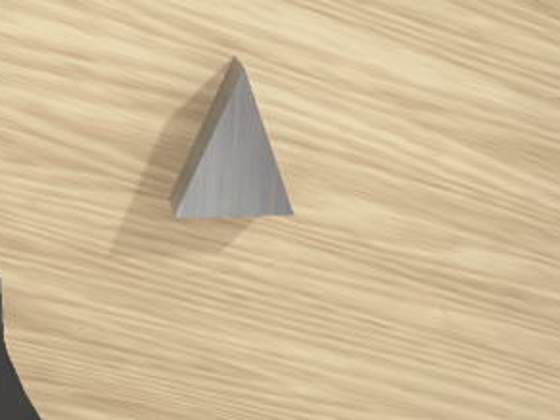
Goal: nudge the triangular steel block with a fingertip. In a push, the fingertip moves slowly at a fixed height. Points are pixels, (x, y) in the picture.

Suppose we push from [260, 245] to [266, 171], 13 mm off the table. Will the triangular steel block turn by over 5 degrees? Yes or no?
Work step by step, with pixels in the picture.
In the picture, it goes mostly up.
The center of mass is at [232, 160]. Projected to the push's height, it's at [234, 165].
The push's line passes right of the center of mass.
Pushing up, right of the center of mass, turns it counterclockwise.
Answer: Yes
